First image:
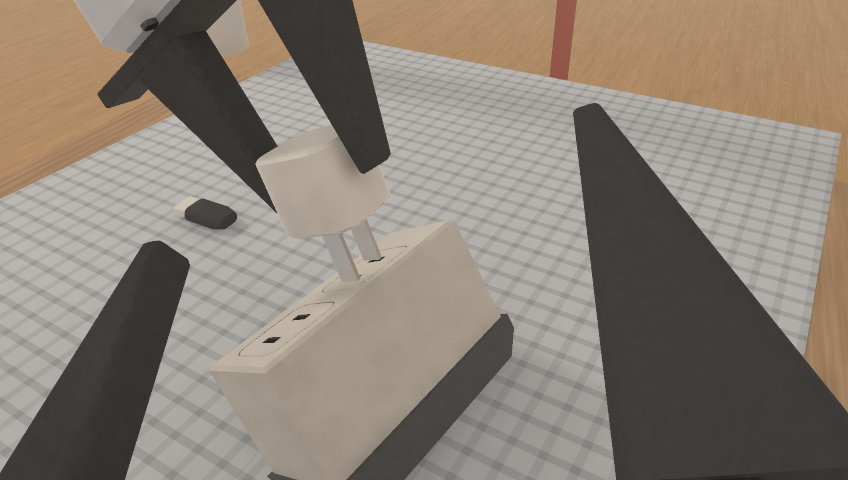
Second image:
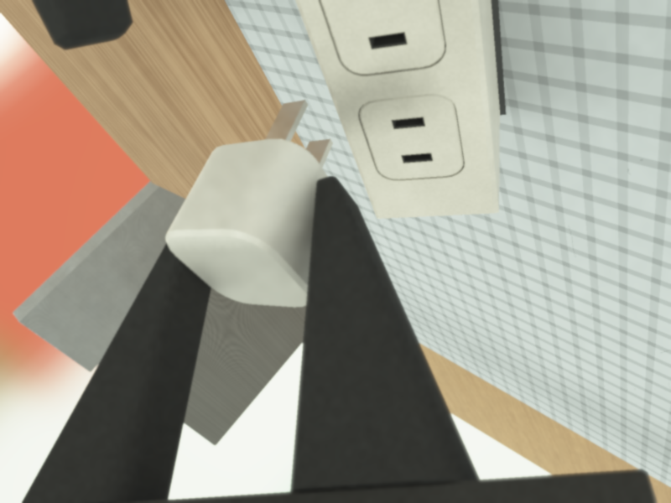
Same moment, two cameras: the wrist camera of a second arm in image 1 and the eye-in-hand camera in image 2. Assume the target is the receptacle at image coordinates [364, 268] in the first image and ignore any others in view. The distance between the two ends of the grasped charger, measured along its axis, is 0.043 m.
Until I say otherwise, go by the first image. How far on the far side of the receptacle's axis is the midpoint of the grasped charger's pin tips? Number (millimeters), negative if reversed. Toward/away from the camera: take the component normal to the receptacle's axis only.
-27
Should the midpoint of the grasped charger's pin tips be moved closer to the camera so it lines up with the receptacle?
No
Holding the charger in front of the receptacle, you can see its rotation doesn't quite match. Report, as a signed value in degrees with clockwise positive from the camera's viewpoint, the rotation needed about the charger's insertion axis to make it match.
+11 degrees
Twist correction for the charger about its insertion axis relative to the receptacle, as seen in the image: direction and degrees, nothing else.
clockwise 11°
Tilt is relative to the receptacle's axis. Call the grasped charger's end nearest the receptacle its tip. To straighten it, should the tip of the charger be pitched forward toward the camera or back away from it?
The tip should be pitched forward toward the camera.
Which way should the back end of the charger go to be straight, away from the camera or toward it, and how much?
Away from the camera, 8 degrees.
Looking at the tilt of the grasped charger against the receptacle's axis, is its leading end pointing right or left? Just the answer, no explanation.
Left
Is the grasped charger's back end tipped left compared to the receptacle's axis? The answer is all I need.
No
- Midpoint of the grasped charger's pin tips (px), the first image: (362, 269)
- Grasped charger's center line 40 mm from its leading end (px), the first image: (313, 150)
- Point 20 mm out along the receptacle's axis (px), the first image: (338, 219)
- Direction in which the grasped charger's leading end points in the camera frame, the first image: [0.32, 0.87, 0.37]
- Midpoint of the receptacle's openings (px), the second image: (412, 141)
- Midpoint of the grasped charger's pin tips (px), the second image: (309, 122)
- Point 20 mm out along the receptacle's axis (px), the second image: (405, 202)
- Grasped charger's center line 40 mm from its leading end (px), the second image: (244, 261)
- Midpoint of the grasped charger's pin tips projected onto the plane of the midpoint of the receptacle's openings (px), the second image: (314, 103)
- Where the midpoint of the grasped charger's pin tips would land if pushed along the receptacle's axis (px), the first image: (372, 288)
